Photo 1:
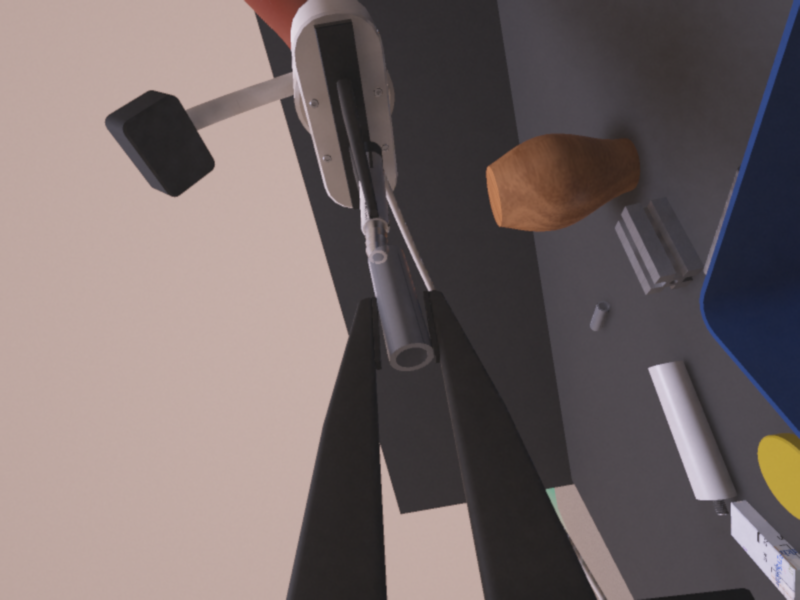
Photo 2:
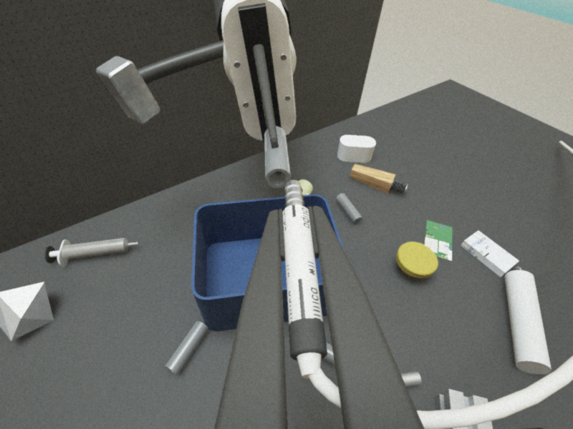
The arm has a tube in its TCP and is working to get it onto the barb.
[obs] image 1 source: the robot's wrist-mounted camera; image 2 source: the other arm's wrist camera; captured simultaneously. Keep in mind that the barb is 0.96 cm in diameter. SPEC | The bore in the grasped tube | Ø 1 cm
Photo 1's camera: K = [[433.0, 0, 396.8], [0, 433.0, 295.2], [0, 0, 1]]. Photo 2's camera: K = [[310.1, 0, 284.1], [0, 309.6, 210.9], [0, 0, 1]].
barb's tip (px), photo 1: [378, 257]
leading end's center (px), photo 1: [386, 258]
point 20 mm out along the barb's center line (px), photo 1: [380, 293]
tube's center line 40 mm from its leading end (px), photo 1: [407, 340]
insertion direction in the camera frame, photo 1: [-0.08, -0.74, 0.67]
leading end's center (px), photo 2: [278, 178]
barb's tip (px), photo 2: [293, 185]
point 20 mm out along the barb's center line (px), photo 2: [290, 160]
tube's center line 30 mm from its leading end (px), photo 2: [276, 149]
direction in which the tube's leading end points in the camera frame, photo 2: [0.06, 0.68, -0.73]
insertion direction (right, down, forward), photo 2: [0.05, 0.76, -0.65]
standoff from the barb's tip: 10 mm
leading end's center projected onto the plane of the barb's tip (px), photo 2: [278, 191]
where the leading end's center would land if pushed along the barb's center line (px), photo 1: [384, 241]

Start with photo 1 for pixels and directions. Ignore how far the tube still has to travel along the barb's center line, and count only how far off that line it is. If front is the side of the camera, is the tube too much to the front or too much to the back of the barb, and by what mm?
Too much to the front, 8 mm.

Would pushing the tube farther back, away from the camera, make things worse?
No

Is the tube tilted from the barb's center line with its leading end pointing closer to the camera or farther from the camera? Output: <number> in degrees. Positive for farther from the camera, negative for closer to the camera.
1.6

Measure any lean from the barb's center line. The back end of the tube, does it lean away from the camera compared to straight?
No

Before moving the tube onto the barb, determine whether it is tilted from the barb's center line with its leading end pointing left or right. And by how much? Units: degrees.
left, 5.9°

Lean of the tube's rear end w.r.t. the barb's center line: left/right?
right

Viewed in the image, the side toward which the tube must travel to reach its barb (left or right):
Left

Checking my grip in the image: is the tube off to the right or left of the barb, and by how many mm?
Right, 3 mm
